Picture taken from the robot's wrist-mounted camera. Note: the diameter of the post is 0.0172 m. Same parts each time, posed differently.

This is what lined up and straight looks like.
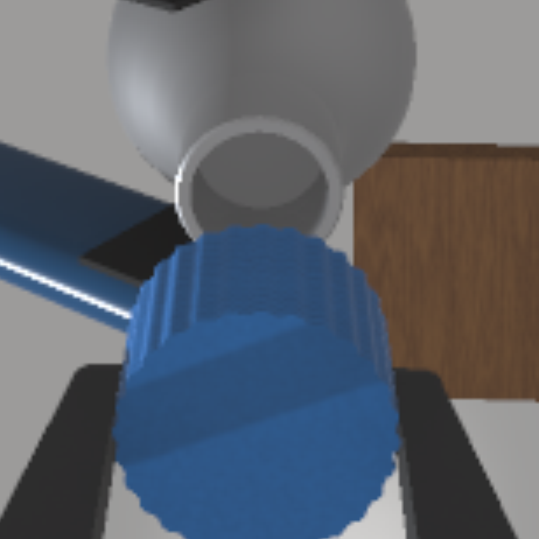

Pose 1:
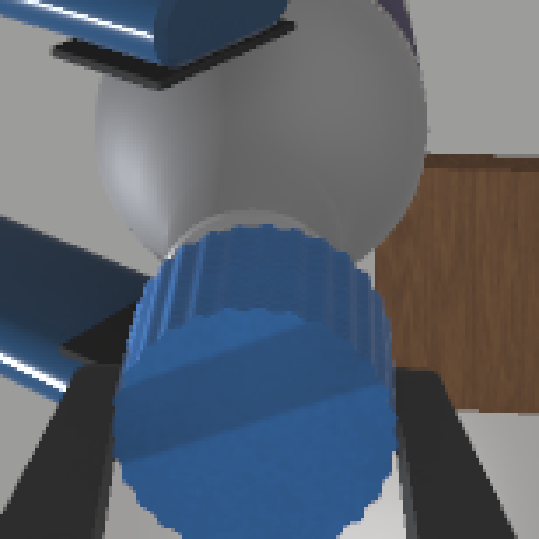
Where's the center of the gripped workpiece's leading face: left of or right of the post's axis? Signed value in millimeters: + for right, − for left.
1.1

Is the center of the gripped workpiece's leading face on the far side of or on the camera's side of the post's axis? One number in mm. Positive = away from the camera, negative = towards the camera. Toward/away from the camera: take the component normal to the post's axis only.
-2.2

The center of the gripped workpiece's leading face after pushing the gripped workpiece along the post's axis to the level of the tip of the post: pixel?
(264,273)

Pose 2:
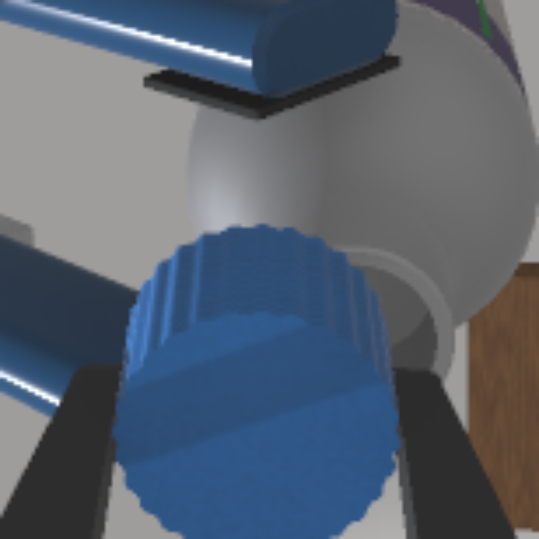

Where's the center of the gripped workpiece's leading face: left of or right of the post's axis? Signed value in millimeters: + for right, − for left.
-8.1

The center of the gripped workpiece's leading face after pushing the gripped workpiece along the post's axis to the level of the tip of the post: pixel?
(259,331)

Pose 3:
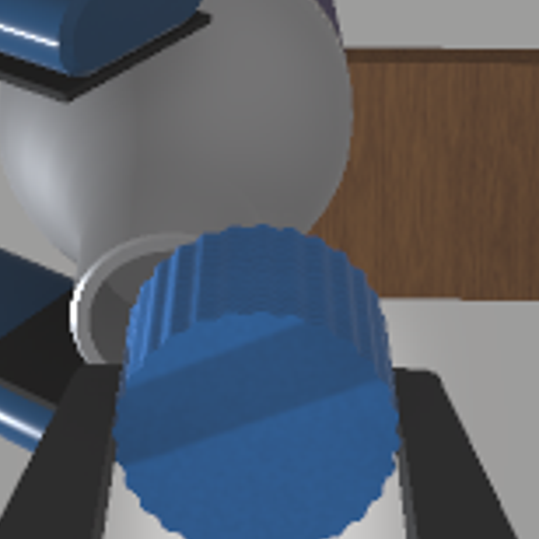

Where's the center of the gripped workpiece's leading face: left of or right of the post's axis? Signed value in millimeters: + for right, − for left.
7.3

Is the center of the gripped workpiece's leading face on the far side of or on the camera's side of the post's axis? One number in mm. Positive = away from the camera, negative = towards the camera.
0.5

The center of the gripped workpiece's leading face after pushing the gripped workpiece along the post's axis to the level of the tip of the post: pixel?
(256,324)
